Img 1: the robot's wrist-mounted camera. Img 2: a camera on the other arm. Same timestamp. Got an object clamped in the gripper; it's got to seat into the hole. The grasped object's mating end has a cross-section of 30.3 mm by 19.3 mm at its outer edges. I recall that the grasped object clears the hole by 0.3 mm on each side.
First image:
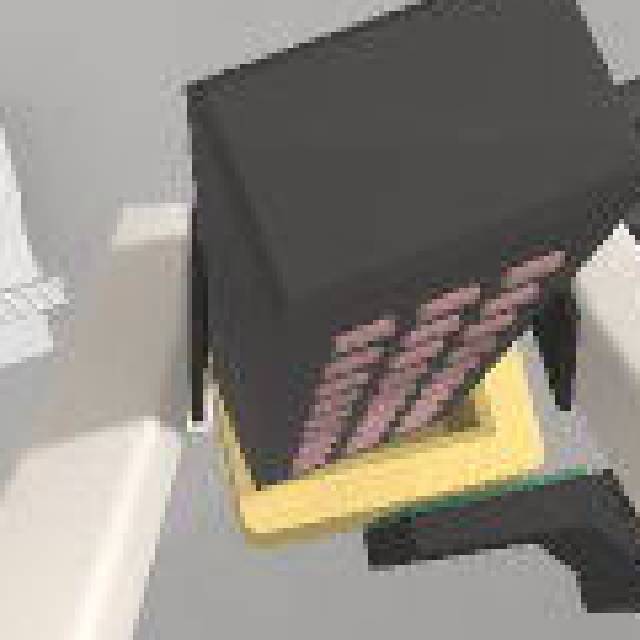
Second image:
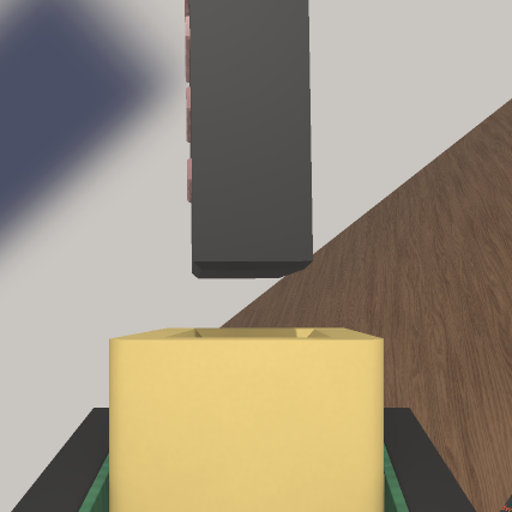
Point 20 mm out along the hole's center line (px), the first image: (383, 364)
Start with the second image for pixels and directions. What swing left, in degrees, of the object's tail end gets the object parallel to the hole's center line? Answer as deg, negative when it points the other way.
-1
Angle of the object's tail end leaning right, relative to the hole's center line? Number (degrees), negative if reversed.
-1
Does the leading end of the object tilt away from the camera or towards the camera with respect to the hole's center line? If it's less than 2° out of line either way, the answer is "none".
none
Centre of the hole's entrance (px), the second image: (252, 332)
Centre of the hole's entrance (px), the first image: (372, 387)
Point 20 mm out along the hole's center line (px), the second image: (252, 216)
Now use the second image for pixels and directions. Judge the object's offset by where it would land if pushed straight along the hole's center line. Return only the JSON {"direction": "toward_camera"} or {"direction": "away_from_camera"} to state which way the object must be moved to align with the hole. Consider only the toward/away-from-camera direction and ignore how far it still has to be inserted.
{"direction": "toward_camera"}
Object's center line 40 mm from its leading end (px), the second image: (241, 59)
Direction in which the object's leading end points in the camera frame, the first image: [0.04, 0.36, 0.93]
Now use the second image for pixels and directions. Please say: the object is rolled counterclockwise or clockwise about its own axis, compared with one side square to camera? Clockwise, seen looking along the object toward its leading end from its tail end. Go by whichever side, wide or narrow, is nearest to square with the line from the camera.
Counterclockwise
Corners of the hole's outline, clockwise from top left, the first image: (262, 348), (451, 306), (482, 425), (290, 470)
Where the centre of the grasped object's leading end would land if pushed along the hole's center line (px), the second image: (245, 330)
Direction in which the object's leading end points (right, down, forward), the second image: [0.02, 1.00, -0.01]
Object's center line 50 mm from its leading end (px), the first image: (350, 335)
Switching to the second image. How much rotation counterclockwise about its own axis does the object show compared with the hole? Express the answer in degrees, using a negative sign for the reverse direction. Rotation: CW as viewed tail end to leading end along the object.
8
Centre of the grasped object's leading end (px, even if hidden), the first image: (327, 397)
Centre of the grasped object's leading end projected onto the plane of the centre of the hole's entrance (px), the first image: (324, 408)
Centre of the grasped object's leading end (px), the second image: (245, 274)
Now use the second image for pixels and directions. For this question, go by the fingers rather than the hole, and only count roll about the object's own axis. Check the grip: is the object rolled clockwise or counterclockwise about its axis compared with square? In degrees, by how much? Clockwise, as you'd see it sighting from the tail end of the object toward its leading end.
Counterclockwise, 19°
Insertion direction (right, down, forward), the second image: [0.00, 1.00, -0.01]
